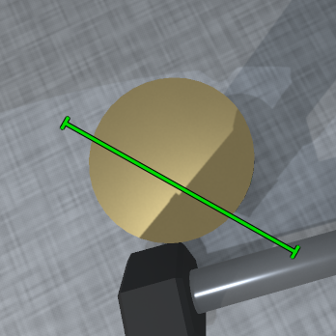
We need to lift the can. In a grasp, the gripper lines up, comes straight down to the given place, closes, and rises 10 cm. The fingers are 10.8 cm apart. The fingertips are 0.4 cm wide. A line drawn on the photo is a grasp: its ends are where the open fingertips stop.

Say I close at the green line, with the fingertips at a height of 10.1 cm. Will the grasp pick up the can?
Yes.
